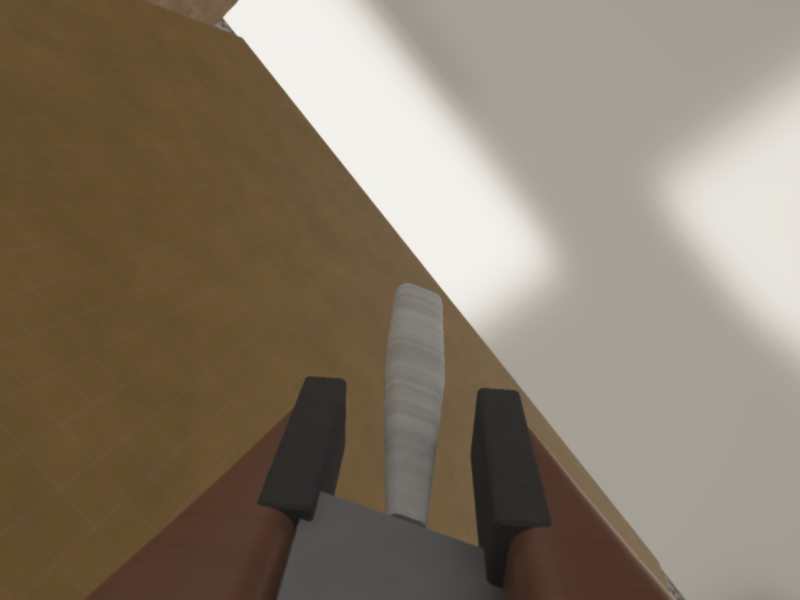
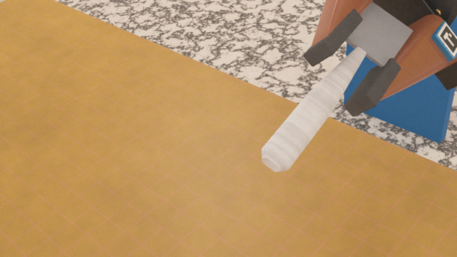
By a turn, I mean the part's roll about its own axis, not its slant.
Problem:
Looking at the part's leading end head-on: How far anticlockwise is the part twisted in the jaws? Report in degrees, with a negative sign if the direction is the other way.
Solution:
+19

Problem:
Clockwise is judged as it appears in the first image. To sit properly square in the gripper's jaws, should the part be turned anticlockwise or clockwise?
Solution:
anticlockwise

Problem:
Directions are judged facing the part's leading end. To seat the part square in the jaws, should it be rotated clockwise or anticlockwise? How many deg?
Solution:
clockwise, 19°
